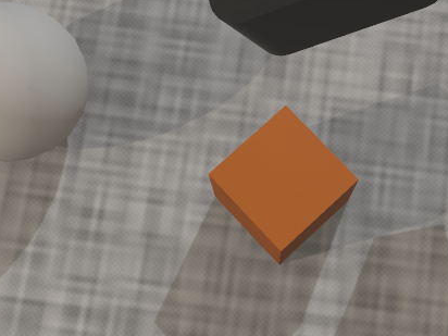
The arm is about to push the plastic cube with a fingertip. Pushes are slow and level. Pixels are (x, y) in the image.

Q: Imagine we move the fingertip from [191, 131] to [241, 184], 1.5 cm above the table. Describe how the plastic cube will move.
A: It slides, and turns counterclockwise by about 30° (seen from above).
